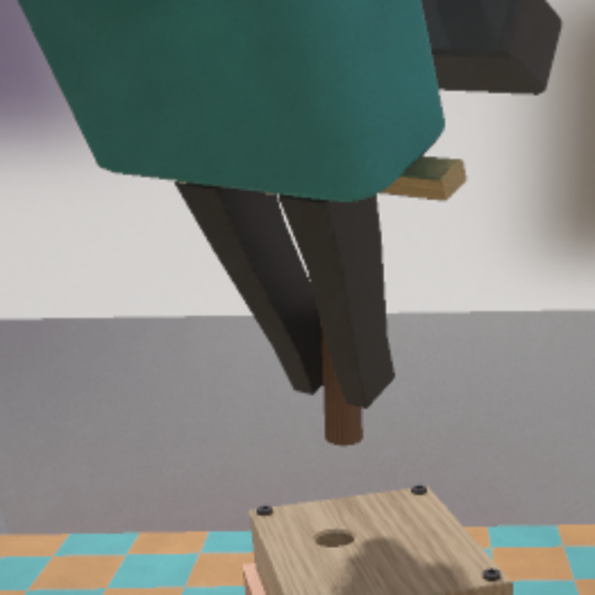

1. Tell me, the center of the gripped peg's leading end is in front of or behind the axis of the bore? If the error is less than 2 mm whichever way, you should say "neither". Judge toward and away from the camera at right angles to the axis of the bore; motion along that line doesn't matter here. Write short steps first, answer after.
Leading end at (344, 437), bore at (334, 537)
Gap along the axis ≈ 33.3 mm
Pushed straight in, it lands at (349, 523)
Its miss has a component of 13.1 px away from the viewer
Scale that way ≈ 1.11 px/mm
Offset = 13.1 / 1.11 = 11.8 mm
So: Behind

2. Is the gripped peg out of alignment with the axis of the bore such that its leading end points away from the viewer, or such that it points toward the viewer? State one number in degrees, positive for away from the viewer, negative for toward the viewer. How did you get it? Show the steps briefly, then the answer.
If it were straight, the gripped peg would be seen about 71° from end-on
It's seen about 66° from end-on
Its top leans 71 - 66 = 5° toward the viewer, so its leading end points away from the viewer
So: 5

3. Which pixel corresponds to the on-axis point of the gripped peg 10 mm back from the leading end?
(343, 411)

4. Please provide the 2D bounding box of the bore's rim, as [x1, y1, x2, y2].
[315, 529, 353, 545]

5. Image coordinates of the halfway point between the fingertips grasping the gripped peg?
(343, 383)
